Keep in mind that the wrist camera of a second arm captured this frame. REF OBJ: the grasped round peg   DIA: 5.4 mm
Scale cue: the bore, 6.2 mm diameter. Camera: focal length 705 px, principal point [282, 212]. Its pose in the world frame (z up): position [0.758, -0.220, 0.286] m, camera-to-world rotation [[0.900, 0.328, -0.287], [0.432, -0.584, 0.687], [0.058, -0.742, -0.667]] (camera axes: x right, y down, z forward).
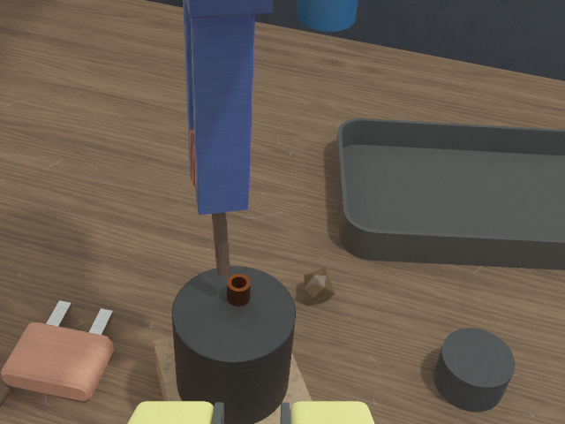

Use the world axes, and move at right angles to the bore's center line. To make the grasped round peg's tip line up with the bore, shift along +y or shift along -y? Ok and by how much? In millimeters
+y, 2.4 mm
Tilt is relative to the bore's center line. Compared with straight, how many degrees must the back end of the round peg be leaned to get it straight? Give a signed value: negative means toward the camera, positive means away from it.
-9°
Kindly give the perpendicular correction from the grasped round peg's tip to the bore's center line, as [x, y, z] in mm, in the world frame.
[5.5, 2.4, 0.0]
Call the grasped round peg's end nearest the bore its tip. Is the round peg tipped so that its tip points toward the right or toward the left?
Its tip points toward the right.
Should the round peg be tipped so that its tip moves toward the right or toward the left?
Its tip should move toward the left.
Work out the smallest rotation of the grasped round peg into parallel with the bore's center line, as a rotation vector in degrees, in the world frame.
[6, 8, 0]
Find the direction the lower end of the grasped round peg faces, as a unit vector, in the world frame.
[0.14, -0.11, -0.98]
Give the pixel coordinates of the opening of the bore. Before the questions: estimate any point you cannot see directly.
[238, 282]
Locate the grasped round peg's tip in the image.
[223, 273]
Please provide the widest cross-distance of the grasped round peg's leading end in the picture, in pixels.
14 px
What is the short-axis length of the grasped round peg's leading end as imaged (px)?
8 px
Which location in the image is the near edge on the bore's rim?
[238, 288]
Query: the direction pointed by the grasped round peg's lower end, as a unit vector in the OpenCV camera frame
[0.02, 0.84, 0.54]
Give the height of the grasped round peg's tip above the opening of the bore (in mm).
4.6 mm
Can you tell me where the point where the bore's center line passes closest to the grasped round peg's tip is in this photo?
[239, 274]
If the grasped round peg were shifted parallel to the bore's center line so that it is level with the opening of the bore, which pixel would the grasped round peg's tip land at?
[223, 281]
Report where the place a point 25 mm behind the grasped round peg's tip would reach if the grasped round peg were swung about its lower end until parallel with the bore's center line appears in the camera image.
[223, 227]
